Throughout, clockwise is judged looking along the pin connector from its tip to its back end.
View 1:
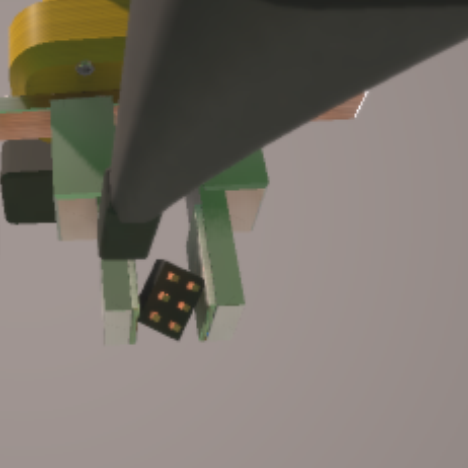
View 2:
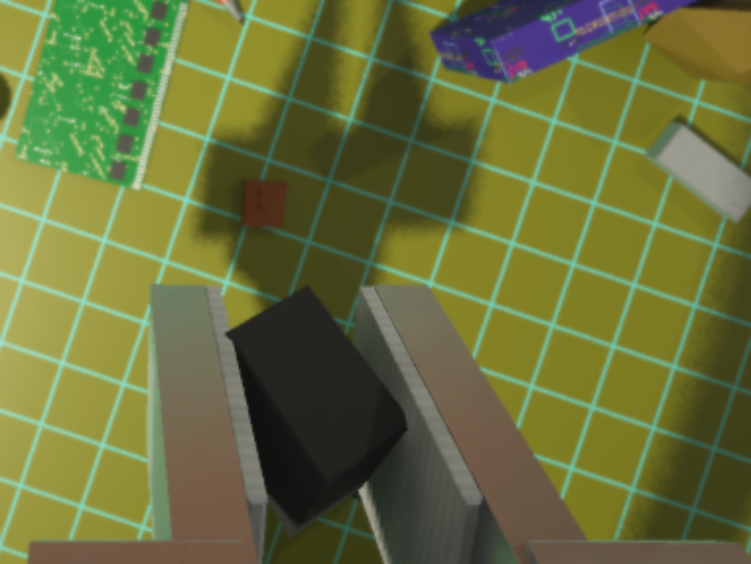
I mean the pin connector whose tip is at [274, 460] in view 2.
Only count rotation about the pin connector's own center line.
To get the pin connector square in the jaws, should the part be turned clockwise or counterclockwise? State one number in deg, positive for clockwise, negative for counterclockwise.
-29

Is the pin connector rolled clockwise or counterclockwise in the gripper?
Clockwise
